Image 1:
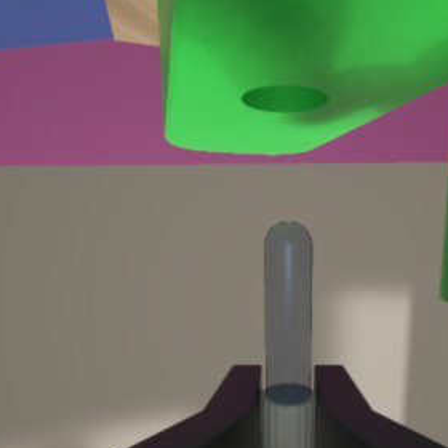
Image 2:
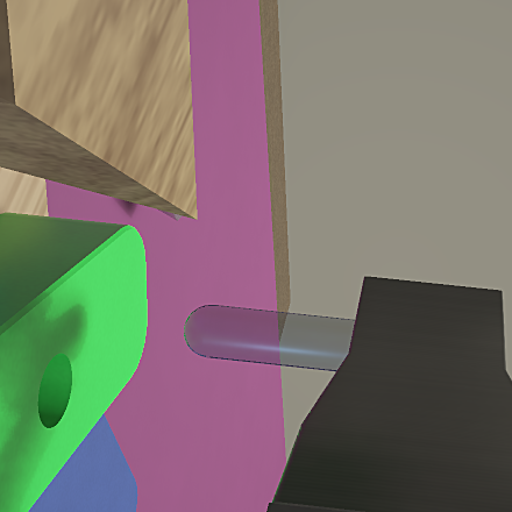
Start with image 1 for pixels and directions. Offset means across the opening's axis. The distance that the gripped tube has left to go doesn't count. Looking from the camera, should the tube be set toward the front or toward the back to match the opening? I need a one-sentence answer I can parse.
It should be set toward the front.
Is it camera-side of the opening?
No.
